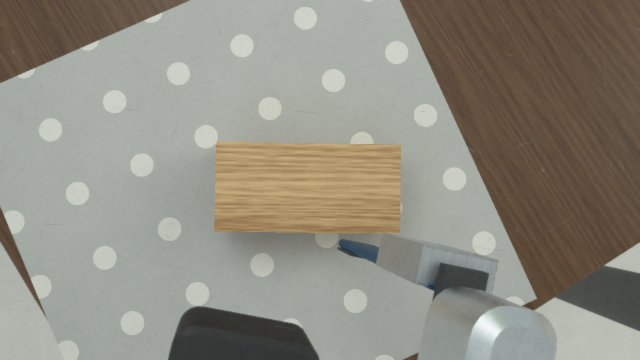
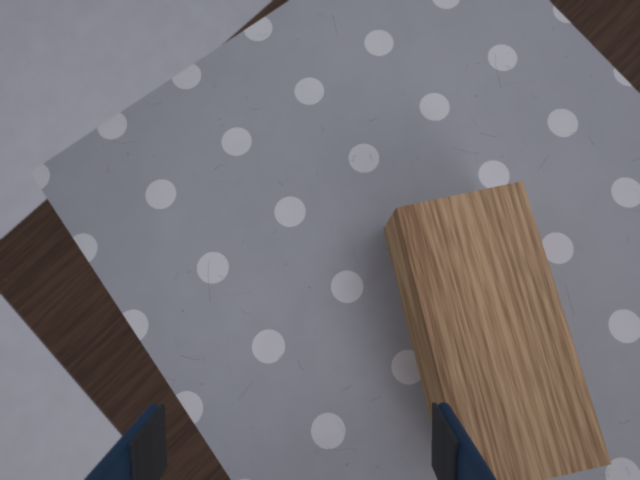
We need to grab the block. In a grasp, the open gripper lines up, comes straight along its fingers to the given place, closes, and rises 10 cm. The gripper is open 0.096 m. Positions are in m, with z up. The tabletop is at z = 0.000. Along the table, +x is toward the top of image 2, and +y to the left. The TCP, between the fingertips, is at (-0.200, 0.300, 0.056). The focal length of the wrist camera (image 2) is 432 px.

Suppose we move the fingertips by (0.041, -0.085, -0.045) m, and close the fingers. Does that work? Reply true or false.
true
